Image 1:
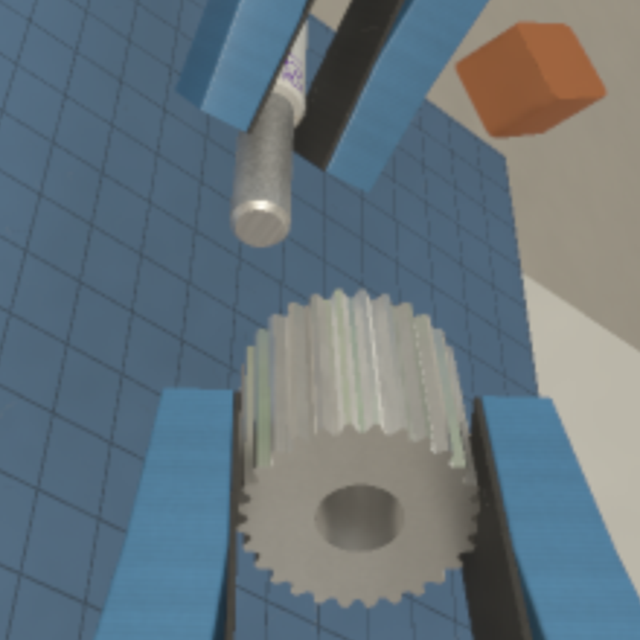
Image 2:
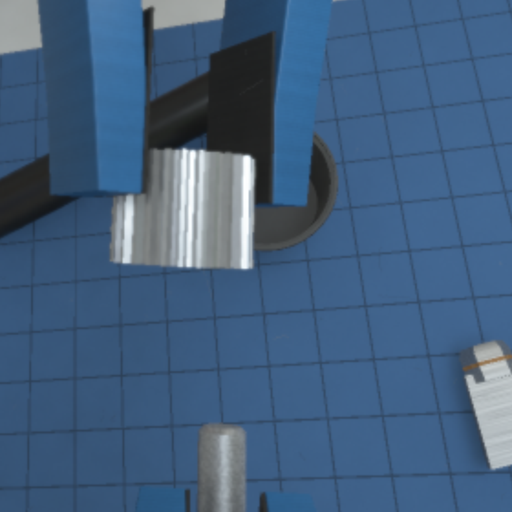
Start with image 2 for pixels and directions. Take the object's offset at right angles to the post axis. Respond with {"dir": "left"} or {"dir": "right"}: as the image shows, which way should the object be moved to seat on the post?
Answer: {"dir": "right"}
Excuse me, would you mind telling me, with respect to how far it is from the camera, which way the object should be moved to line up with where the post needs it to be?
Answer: Farther from the camera
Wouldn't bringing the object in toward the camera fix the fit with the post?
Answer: No
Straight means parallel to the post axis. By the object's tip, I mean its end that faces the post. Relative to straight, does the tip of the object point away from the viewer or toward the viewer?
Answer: away
